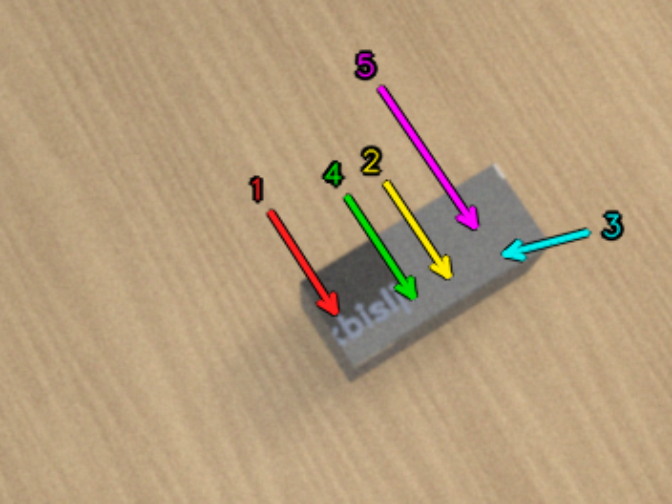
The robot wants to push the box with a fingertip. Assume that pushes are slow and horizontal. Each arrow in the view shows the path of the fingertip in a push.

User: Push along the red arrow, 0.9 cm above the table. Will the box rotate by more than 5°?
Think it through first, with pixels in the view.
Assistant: The push goes from (270, 213) to (334, 311).
In the view, it goes mostly down.
The center of mass is at (419, 277). Projected to the push's height, it's at (417, 282).
The push's line passes left of the center of mass.
Pushing down, left of the center of mass, turns it counterclockwise.
Answer: Yes.
